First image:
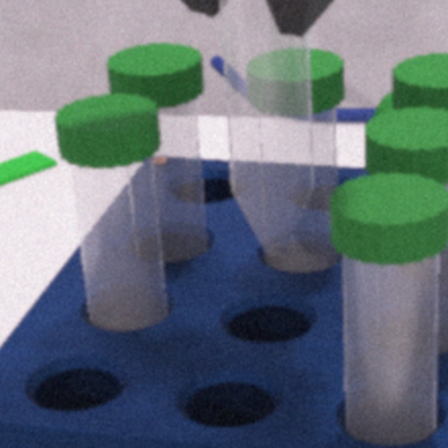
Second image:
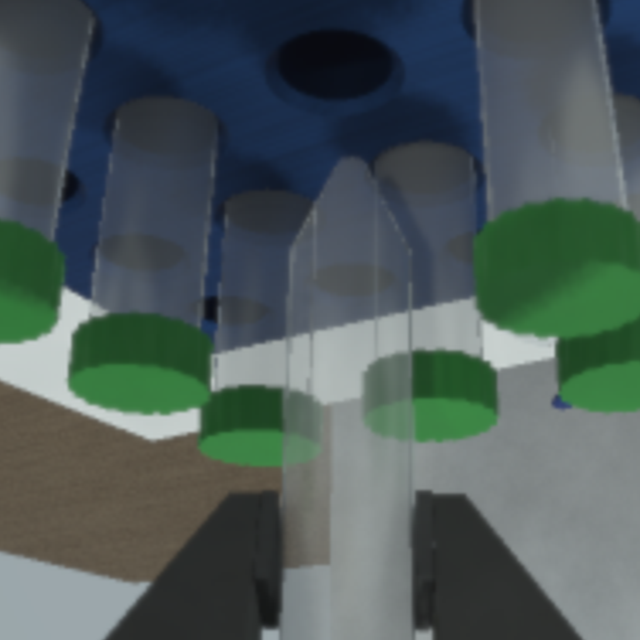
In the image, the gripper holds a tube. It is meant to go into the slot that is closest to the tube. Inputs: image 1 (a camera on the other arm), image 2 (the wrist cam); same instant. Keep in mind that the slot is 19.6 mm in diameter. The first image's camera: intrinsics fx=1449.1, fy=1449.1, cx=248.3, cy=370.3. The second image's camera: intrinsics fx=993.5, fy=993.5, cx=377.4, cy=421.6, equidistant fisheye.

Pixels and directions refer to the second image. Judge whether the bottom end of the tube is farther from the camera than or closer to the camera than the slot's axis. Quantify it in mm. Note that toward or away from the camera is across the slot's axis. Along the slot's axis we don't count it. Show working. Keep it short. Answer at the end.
The second image: leading end at (351, 165), slot at (334, 74)
The first image: leading end at (276, 252), slot at (268, 318)
Let g be the gap along the axis, d the offset away from the second image's camera, and s the offset to the right in the second image
s ≈ 3.2 mm
In the second image it looks 15.0 mm out along the axis: 0.78 g + 0.63 d - 0.01 s = 15.0
In the first image it looks 2.5 mm across the axis (right is positive): 0.71 d - 0.7 s = 2.5
Solving: g = 13.9 mm, d = 6.7 mm
Final answer: farther, 6.7 mm
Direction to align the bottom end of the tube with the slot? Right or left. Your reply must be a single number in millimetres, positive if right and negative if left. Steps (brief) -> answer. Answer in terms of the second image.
Leading end at (351, 165), slot at (334, 74)
Gap along the axis ≈ 14.0 mm
Pushed straight in, it lands at (352, 99)
Its miss has a component of 18.6 px right
Scale that way ≈ 5.89 px/mm
Offset = 18.6 / 5.89 = 3.2 mm
Final answer: -3.2
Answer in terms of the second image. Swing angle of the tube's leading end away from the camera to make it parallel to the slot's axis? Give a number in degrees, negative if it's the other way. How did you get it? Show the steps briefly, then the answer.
If it were straight, the tube would be seen about 56° from end-on
It's seen about 56° from end-on
Its tail end leans 56 - 56 = 0°
Final answer: 0
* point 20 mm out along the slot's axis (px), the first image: (264, 243)
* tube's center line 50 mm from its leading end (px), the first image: (266, 48)
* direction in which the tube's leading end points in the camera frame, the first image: [0.05, 0.85, 0.52]
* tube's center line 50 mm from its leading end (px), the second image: (348, 455)
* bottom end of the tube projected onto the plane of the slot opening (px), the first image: (278, 303)
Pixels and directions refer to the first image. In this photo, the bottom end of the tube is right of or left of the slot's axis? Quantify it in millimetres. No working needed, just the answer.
right, 2.5 mm
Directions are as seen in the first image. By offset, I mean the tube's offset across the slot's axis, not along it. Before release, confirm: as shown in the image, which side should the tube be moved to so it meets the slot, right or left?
Left
